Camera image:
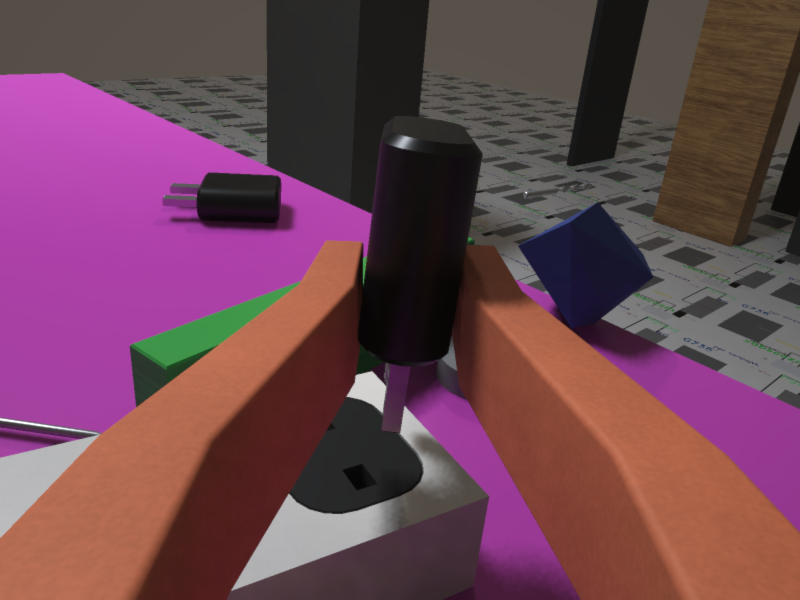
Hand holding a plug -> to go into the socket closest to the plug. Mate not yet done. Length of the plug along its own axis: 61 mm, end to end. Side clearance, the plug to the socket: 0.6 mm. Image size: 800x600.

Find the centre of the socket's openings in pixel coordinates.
(338, 448)

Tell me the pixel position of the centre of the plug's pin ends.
(391, 400)

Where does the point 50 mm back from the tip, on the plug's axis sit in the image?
(422, 183)

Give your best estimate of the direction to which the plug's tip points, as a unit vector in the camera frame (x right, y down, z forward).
[-0.13, 0.93, 0.35]

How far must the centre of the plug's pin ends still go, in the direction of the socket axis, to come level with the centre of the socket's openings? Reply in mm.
14.7 mm

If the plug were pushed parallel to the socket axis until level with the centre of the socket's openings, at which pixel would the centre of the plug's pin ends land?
(387, 452)

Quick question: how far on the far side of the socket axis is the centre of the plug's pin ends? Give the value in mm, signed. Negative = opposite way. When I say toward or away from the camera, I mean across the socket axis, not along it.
-0.3

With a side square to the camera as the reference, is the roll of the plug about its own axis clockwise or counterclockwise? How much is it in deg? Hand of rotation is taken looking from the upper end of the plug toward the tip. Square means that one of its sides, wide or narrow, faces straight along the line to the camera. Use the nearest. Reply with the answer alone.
counterclockwise, 3 deg

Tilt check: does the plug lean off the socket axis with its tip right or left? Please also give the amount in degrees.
left, 3 deg

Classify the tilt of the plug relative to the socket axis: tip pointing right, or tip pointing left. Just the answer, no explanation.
left

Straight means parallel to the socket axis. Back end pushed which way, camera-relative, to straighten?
Toward the camera.

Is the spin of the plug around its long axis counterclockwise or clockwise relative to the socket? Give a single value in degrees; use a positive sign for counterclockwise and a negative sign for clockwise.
-31

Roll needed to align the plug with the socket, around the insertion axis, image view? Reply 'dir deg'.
ccw 31
